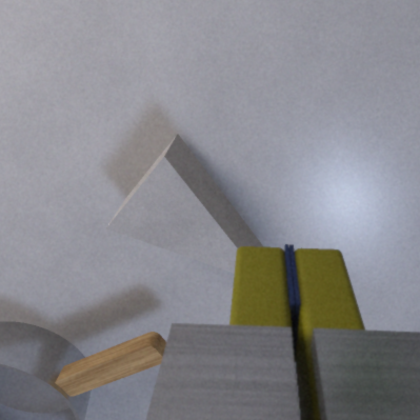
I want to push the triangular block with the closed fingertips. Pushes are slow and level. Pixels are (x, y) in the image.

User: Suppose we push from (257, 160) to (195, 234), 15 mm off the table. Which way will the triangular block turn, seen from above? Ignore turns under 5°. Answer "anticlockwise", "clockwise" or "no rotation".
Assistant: clockwise
